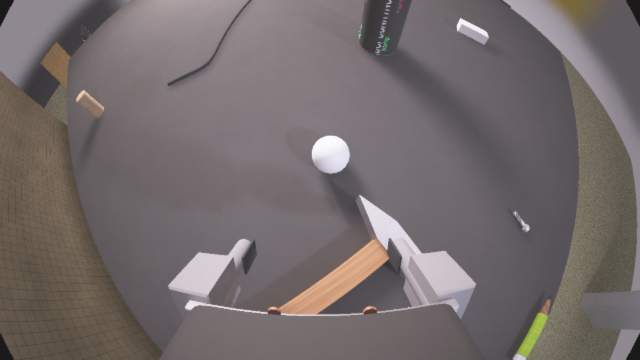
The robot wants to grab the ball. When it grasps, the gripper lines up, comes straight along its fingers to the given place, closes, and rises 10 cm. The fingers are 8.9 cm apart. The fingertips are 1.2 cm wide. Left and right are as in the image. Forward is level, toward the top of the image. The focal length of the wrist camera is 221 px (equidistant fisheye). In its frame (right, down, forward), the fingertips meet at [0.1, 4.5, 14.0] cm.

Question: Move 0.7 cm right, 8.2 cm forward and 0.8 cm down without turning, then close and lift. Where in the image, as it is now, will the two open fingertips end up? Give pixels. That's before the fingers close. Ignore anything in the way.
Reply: [274, 142] and [384, 141]

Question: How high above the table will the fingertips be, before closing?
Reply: 3.1 cm

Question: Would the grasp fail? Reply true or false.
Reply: true
